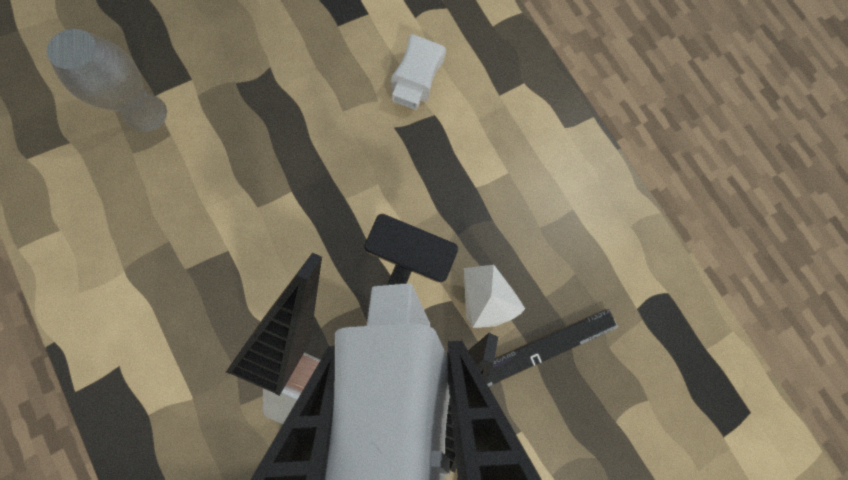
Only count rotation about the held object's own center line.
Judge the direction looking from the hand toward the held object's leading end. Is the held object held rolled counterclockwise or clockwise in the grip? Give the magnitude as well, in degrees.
Counterclockwise, 13.3°
